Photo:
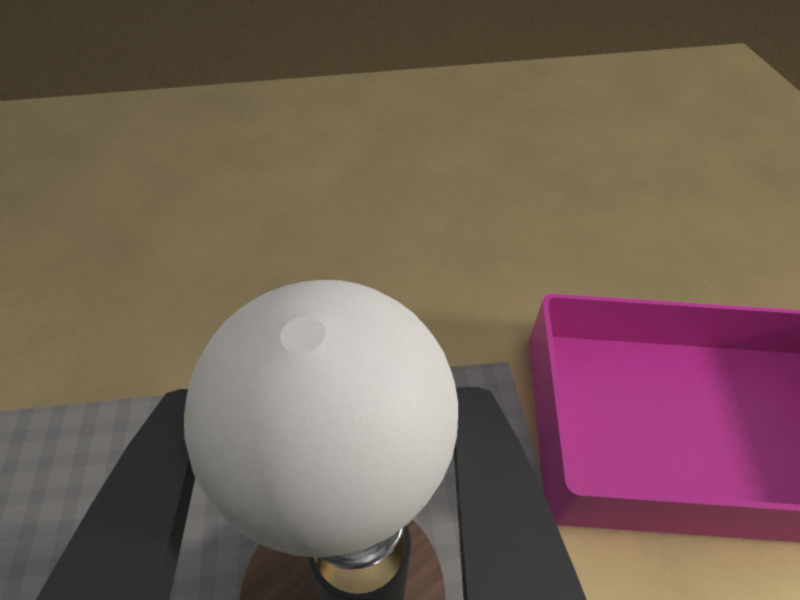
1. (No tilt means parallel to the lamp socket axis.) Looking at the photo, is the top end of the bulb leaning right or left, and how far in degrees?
Left, 4°
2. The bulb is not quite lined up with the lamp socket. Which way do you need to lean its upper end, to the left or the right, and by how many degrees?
To the right, 4°
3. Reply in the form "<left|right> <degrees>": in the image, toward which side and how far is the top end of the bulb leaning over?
left 4
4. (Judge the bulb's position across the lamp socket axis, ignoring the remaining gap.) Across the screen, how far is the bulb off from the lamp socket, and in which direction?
0.6 mm to the left
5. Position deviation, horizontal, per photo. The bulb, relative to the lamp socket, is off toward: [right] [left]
Left
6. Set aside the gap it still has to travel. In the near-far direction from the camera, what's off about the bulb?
It's too near the camera.
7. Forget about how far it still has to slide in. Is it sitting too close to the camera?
Yes
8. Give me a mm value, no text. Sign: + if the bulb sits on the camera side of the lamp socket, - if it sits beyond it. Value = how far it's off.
1.9
